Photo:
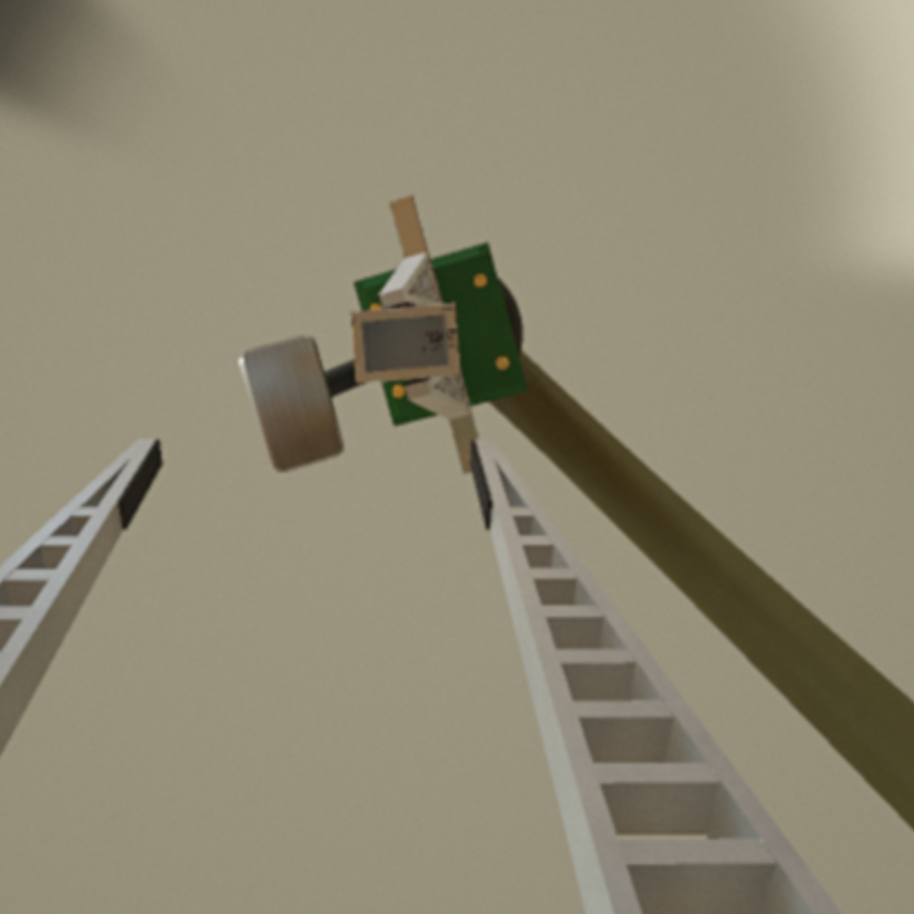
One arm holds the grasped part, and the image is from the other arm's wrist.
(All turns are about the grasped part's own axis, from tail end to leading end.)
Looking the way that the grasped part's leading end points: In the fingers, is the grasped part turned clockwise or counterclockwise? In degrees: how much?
11 degrees counterclockwise
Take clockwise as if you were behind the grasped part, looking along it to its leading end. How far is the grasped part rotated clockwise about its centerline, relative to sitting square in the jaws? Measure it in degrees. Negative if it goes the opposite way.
-11
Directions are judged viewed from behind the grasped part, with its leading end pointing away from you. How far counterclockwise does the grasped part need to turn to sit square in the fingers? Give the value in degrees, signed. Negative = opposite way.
-11
